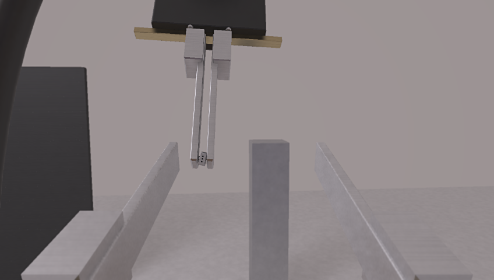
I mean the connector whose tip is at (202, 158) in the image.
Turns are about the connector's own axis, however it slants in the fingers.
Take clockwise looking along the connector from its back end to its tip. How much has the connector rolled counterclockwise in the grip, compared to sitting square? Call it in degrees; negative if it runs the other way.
11
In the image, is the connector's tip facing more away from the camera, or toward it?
Toward
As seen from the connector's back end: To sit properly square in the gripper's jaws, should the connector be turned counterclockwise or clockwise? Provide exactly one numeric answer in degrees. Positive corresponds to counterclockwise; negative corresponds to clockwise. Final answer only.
-11
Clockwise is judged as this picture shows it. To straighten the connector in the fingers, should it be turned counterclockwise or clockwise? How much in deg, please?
11° counterclockwise
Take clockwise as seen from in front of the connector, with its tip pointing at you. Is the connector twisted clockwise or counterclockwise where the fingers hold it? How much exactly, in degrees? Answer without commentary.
11° clockwise
